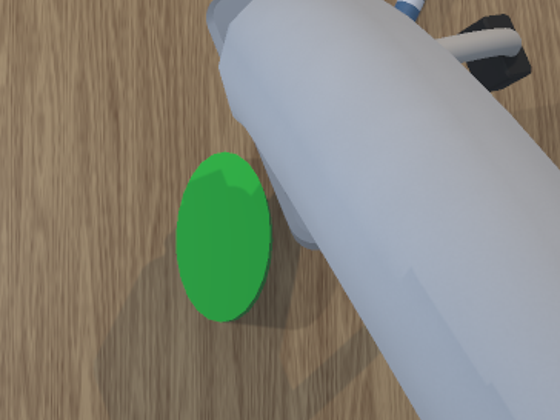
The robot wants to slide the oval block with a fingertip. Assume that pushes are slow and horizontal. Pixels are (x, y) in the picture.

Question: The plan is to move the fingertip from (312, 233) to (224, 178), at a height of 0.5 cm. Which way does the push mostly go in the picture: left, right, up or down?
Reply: left

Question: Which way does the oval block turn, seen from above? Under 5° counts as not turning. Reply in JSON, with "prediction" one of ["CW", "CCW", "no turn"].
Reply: {"prediction": "CCW"}
